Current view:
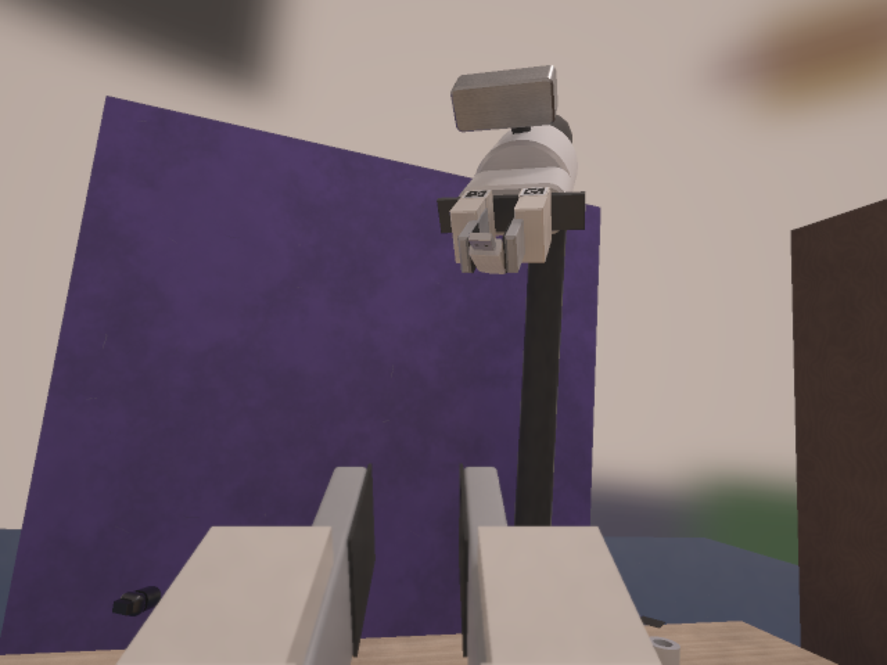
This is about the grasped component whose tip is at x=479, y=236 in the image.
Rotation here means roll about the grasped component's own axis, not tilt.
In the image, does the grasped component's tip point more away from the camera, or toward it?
toward
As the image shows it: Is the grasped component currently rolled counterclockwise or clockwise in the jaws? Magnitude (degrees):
5° clockwise
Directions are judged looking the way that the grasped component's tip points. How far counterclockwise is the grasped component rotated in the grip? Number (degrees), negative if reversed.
5
